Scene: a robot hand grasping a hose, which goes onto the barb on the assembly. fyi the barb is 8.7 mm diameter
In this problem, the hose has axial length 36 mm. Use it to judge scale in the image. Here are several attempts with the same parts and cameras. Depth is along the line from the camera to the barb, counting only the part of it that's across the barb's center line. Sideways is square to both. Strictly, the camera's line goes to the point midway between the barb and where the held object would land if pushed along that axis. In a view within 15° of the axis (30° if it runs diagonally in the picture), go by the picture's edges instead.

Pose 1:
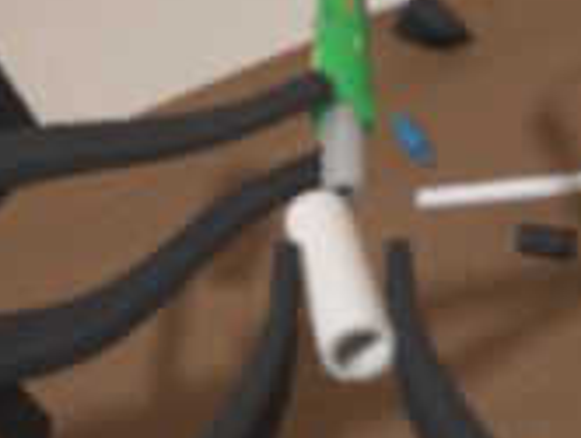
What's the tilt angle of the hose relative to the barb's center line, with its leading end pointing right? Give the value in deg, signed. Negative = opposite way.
-11

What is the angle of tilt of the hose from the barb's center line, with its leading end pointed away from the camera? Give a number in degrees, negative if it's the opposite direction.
1

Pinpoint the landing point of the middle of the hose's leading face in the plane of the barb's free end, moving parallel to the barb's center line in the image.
[318, 205]

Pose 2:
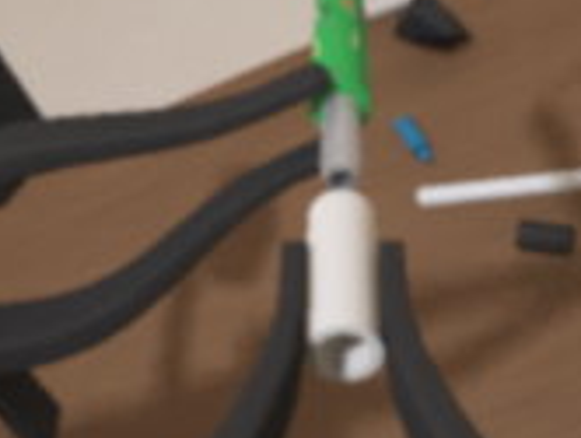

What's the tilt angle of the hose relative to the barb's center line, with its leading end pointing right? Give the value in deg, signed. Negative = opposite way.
0

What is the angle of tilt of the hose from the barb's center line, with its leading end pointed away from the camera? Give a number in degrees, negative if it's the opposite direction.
0

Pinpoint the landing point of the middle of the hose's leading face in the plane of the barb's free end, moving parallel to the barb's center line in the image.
[341, 180]

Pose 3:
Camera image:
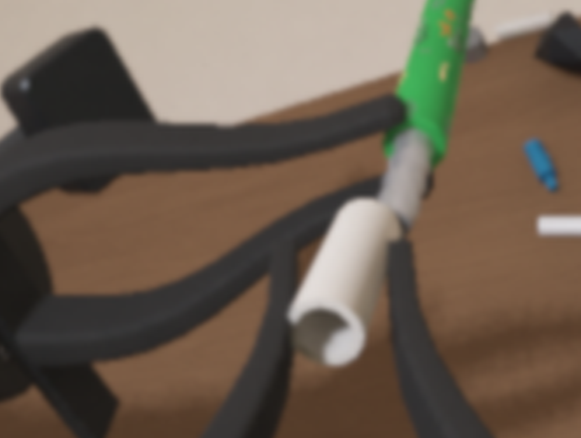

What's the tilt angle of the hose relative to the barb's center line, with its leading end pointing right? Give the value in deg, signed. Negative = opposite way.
3

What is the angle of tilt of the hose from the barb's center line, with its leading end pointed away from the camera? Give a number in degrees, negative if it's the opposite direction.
10

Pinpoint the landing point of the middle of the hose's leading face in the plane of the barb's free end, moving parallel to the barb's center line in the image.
[369, 224]

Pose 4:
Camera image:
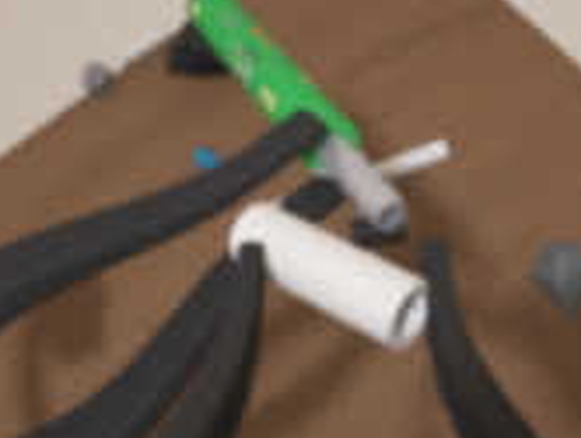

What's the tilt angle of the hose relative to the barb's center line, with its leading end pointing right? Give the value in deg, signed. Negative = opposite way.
-22

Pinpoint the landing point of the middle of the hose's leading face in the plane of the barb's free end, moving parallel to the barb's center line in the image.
[248, 225]

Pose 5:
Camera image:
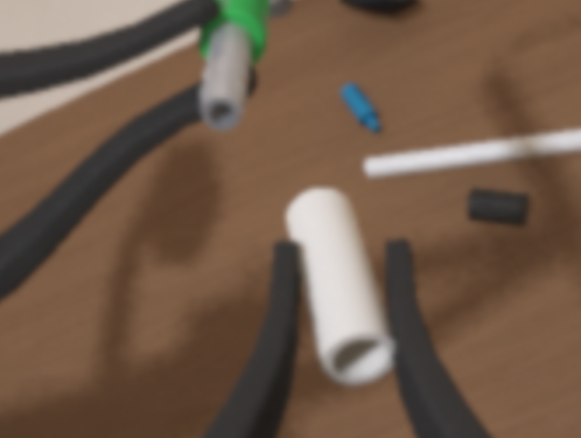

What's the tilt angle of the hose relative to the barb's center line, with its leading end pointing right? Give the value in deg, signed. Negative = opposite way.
-9

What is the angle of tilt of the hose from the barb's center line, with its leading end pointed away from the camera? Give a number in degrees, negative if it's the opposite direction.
-3

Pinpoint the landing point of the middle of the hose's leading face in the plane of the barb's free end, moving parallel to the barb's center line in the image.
[319, 210]

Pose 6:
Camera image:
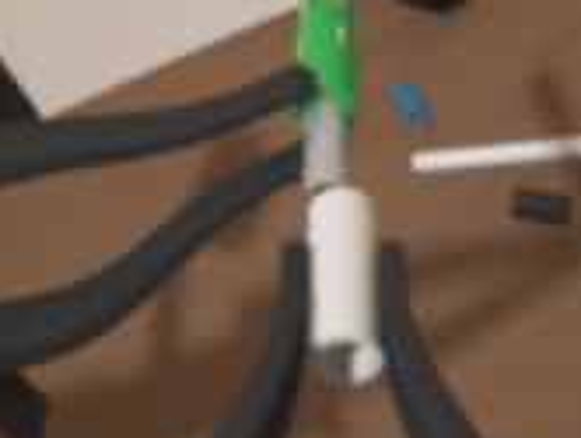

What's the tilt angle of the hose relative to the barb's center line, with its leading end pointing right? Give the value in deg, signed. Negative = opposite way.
0

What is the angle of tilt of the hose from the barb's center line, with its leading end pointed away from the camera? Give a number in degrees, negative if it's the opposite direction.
0

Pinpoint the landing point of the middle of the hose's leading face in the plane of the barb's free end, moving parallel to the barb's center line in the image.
[342, 197]

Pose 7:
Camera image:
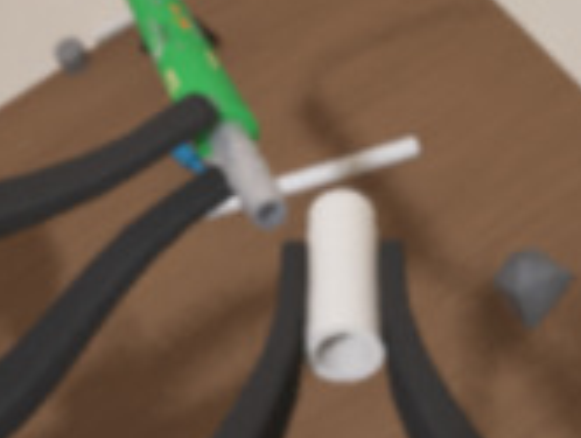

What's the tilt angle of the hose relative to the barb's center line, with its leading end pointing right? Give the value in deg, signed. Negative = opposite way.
19

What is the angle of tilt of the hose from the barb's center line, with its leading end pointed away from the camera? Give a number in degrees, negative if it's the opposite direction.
10

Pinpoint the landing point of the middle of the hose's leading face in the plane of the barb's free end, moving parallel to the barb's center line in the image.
[335, 206]

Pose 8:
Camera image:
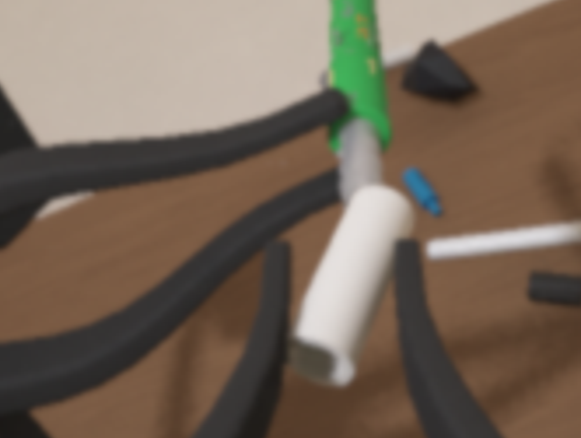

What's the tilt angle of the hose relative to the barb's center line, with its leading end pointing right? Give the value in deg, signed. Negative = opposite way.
20

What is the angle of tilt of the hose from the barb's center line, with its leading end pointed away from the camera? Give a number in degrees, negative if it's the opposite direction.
-12

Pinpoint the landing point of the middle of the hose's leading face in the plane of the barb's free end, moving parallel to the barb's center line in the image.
[382, 199]
